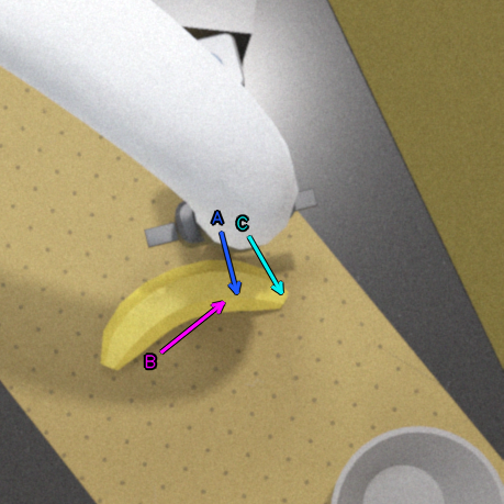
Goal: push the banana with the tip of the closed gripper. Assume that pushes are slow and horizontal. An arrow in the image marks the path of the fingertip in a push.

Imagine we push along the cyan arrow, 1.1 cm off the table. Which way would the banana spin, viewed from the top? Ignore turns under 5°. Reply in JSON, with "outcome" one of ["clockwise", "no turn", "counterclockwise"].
{"outcome": "clockwise"}
